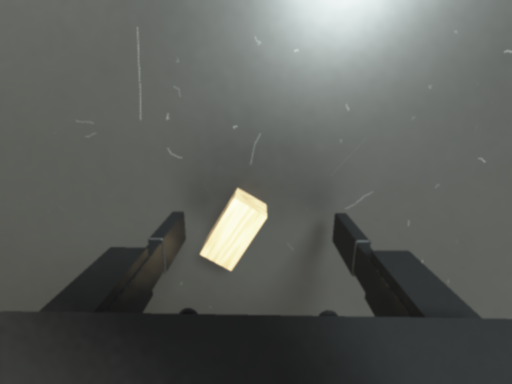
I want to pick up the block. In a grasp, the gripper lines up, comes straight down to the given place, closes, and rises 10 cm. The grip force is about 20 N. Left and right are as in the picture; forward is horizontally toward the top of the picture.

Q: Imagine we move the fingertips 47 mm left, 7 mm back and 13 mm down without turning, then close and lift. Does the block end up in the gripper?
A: No.
